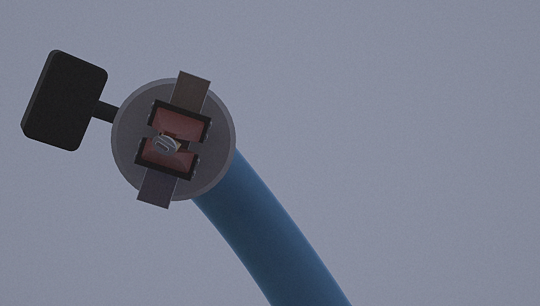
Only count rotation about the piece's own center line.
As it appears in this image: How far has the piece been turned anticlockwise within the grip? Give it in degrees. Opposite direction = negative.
-16
